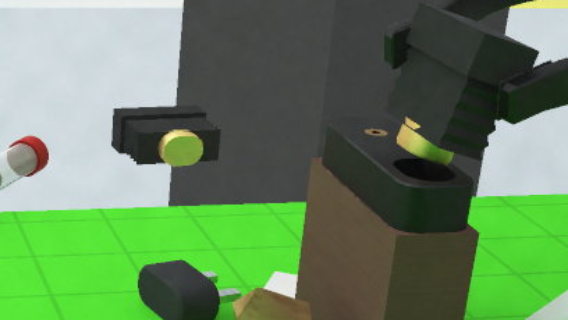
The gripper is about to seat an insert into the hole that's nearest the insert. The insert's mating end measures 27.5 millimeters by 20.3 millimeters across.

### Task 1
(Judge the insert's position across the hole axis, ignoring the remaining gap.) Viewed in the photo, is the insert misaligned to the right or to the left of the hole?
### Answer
Left
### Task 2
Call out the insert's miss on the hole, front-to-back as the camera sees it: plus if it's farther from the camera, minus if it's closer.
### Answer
+10.2 mm
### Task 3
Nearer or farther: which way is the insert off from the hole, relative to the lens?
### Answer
Farther
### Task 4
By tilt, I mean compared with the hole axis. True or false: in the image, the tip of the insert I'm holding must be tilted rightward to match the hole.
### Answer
True
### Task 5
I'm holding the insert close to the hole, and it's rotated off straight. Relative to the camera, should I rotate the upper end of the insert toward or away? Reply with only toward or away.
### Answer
toward
